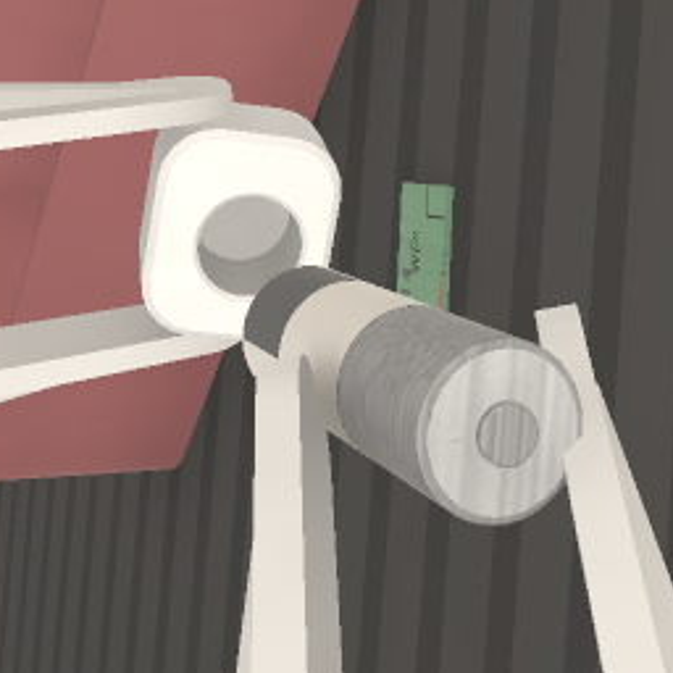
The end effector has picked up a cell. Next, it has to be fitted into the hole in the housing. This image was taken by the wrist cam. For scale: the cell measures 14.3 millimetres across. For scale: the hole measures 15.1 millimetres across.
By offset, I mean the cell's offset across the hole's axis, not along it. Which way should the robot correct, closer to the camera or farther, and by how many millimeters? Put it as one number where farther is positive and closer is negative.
+8.8 mm
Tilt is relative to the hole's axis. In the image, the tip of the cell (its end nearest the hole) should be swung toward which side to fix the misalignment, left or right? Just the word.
right
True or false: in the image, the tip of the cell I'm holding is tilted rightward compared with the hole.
False
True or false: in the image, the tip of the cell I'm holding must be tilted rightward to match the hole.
True
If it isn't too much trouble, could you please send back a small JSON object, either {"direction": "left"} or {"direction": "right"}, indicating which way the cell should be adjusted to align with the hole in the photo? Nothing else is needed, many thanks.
{"direction": "left"}
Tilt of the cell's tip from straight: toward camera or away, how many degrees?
Away, 8°
